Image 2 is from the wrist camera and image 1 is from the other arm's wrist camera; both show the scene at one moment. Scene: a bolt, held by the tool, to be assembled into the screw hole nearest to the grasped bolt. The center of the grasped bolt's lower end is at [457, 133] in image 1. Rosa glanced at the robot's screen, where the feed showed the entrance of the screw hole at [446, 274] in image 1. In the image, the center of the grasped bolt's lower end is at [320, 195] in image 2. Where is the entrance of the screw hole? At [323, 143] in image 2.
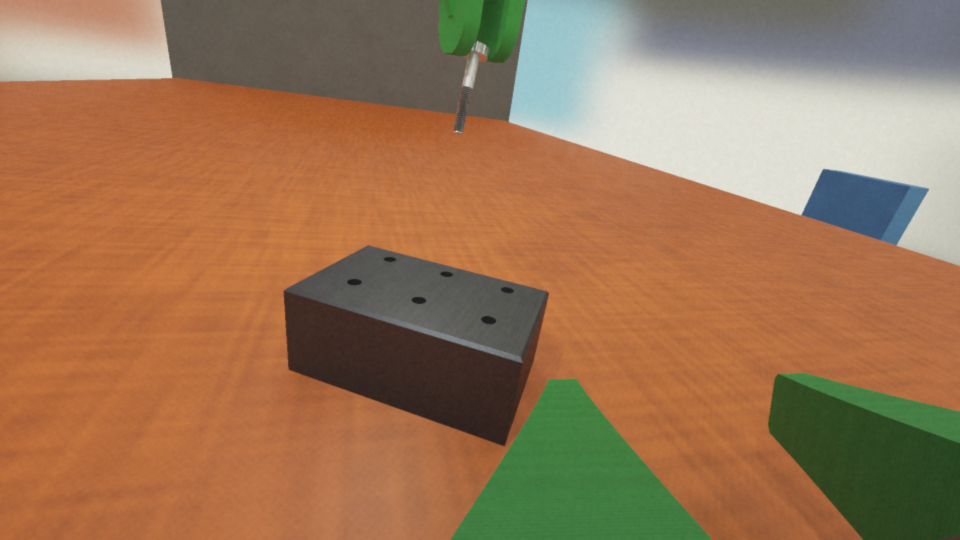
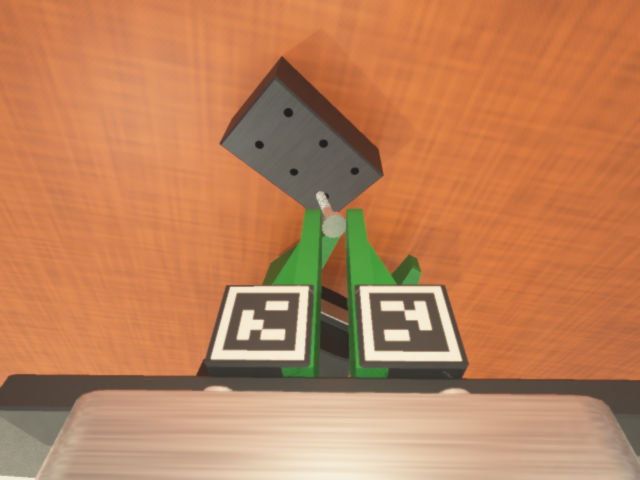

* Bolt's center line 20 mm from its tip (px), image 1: [474, 55]
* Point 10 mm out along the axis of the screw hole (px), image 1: [450, 243]
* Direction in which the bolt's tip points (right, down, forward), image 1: [-0.22, 0.97, 0.12]
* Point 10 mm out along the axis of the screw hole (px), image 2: [323, 155]
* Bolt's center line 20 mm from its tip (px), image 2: [332, 223]
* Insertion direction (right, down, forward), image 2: [0.02, -0.68, 0.74]
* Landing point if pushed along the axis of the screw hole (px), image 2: [322, 138]
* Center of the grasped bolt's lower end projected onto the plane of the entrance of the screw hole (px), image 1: [442, 271]

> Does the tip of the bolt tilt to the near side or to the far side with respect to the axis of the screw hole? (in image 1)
Near side

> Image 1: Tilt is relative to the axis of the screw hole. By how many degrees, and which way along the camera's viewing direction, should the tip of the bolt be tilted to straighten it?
16° away from the camera

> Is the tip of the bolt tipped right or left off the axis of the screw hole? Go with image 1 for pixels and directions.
Left

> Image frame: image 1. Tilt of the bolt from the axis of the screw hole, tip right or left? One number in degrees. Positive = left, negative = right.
6

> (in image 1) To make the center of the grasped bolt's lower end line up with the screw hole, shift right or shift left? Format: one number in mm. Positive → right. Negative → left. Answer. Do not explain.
1.3

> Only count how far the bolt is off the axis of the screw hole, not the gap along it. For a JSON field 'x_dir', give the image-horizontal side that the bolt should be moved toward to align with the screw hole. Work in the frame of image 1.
right

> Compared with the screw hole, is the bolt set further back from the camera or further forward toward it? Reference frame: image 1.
Further back

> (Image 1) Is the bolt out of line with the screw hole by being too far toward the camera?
No
